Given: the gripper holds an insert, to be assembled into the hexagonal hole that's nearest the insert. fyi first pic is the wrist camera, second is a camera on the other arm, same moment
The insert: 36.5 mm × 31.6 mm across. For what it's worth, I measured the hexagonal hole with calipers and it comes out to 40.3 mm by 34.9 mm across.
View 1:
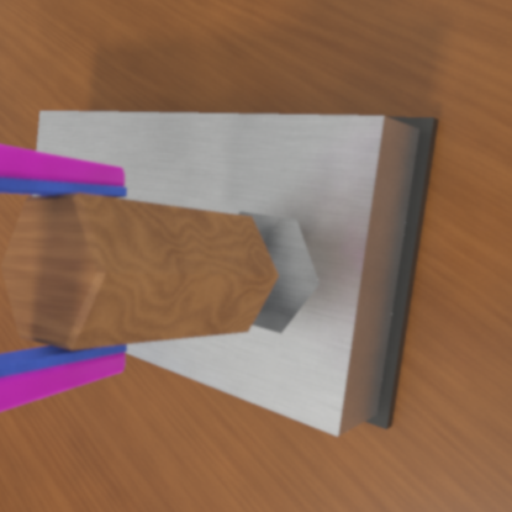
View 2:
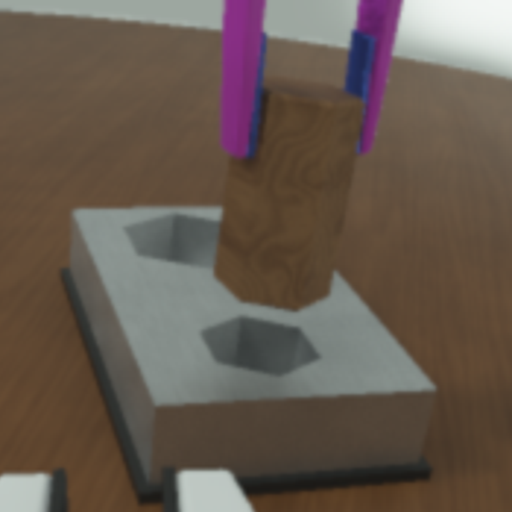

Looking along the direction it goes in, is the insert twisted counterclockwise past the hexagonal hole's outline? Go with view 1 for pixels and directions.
Yes.
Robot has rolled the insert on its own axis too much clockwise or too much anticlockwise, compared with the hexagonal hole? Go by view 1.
anticlockwise
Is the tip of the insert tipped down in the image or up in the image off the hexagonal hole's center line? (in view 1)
down
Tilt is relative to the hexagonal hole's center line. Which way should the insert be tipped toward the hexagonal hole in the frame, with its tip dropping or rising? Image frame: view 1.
rising
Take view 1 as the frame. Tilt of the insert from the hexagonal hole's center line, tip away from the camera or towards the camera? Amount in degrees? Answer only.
1° towards
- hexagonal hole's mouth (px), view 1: (260, 270)
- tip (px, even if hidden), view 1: (226, 272)
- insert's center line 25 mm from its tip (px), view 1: (166, 271)
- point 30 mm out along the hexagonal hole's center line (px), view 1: (201, 275)
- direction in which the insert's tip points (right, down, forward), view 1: [0.70, 0.06, 0.72]
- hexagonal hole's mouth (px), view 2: (259, 344)
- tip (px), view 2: (270, 289)
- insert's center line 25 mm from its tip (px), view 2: (283, 212)
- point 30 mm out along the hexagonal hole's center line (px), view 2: (271, 257)
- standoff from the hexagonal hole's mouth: 20.0 mm
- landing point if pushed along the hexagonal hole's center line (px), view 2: (262, 346)
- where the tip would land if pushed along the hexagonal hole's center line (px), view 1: (263, 269)
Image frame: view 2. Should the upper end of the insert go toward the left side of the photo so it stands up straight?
Yes
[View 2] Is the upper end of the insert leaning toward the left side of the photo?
No
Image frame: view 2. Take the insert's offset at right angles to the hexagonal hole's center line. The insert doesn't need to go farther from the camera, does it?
Yes, it does.
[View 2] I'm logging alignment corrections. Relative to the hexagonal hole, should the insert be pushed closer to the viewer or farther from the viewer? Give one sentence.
It should be pushed farther from the viewer.
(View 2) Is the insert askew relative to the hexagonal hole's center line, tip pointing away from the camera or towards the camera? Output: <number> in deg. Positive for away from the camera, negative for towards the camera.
-3
